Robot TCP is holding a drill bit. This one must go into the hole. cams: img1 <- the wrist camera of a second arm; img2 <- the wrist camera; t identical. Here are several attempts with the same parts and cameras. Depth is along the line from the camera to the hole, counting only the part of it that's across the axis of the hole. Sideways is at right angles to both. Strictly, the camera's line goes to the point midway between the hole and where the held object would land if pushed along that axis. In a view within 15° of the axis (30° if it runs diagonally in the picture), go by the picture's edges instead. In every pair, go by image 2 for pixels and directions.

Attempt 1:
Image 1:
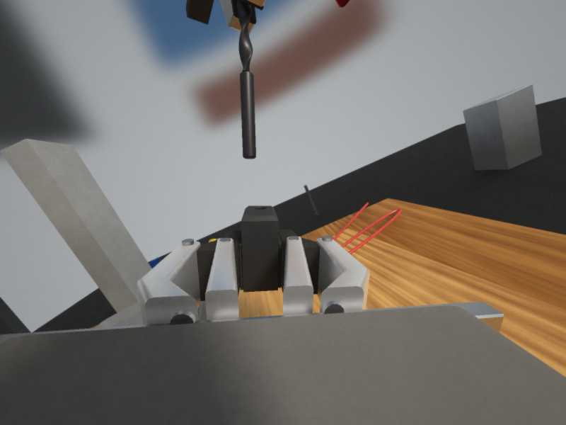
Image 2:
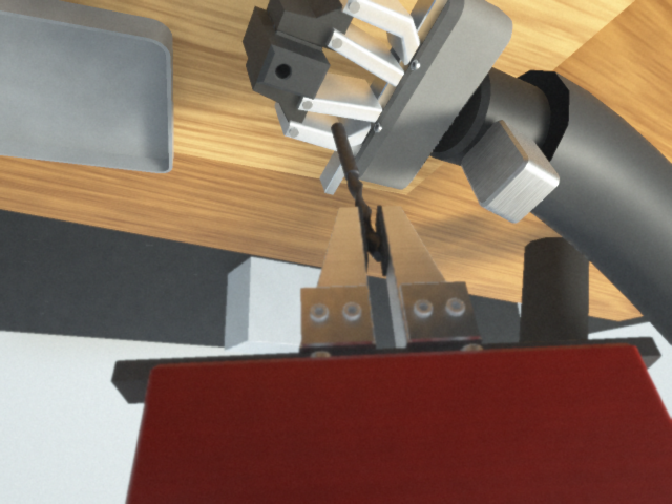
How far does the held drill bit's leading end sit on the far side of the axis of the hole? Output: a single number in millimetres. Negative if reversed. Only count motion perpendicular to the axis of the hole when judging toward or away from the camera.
+16

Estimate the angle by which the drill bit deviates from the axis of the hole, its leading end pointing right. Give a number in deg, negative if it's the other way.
+5

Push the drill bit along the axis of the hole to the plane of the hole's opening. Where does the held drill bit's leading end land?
(320, 94)

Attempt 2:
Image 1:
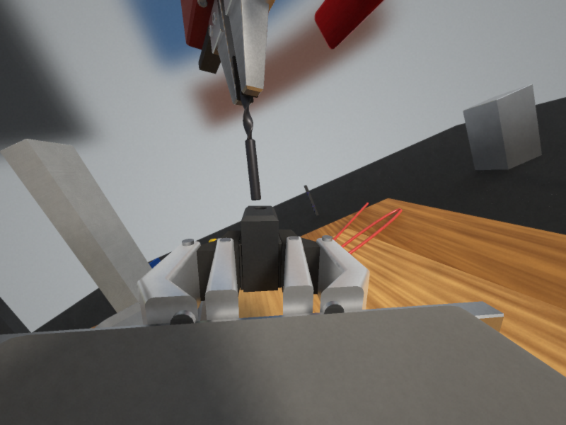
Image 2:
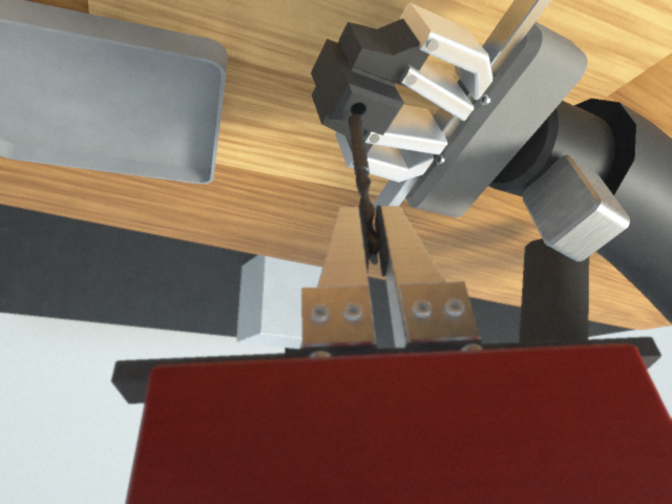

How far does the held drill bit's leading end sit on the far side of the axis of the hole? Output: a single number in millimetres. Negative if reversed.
0

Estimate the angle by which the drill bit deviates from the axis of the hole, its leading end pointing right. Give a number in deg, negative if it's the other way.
+10

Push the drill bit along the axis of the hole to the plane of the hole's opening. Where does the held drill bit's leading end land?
(352, 113)

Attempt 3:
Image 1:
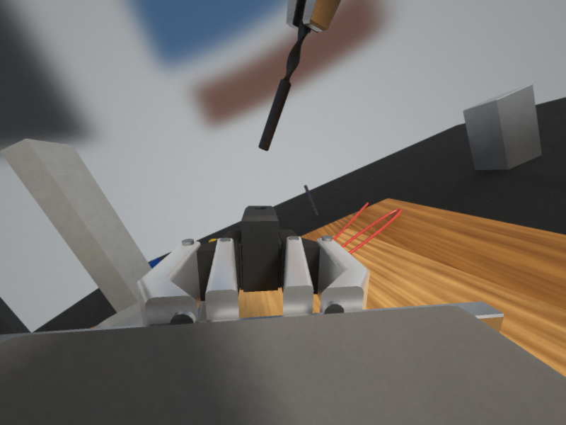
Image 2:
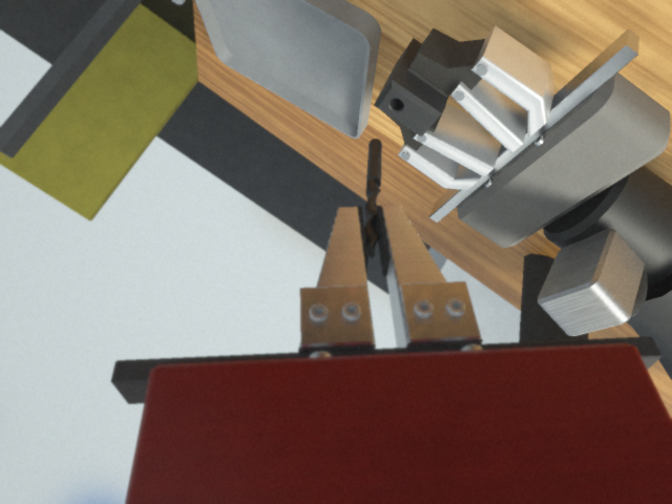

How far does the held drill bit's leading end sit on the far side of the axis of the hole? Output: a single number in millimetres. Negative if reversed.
-2

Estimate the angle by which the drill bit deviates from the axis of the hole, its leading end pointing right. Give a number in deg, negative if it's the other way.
-11

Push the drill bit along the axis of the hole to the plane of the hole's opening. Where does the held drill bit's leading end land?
(396, 101)
